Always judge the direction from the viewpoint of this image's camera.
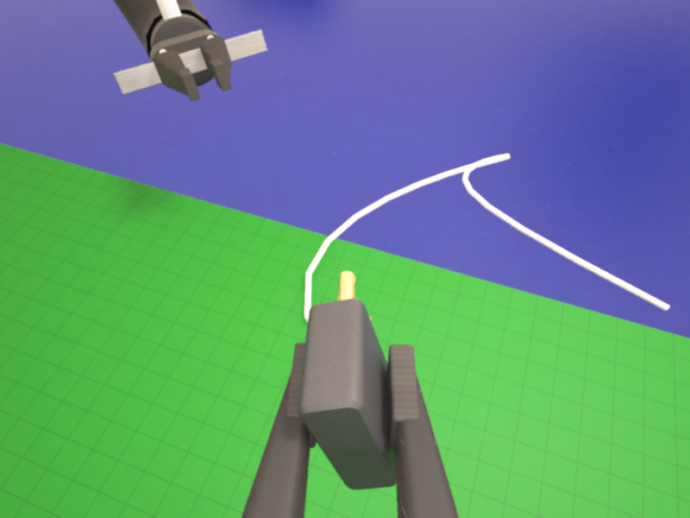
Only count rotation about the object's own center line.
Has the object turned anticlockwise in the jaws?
Yes
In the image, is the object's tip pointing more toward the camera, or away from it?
Away
